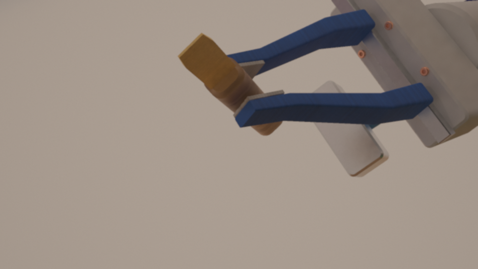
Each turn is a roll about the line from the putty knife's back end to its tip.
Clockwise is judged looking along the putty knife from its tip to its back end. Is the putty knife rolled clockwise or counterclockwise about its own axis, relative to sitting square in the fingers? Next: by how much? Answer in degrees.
10° counterclockwise

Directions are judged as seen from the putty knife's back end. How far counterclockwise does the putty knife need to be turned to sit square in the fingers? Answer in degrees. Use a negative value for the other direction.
10

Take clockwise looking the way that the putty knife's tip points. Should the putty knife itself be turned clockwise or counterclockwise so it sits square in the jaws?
Counterclockwise
